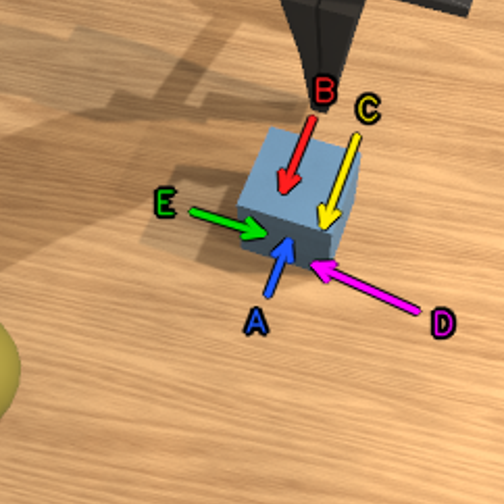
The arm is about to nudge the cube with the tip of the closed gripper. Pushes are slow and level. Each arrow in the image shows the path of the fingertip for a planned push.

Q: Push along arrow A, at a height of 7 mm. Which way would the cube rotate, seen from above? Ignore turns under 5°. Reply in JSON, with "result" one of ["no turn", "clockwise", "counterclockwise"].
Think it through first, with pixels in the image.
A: The push goes from [267, 294] to [288, 241].
In the image, it goes mostly up.
The center of mass is at [299, 202]. Projected to the push's height, it's at [299, 217].
The push's line passes through the center of mass.
Pushing up, through the center of mass, slides it with almost no turn.
Answer: {"result": "no turn"}
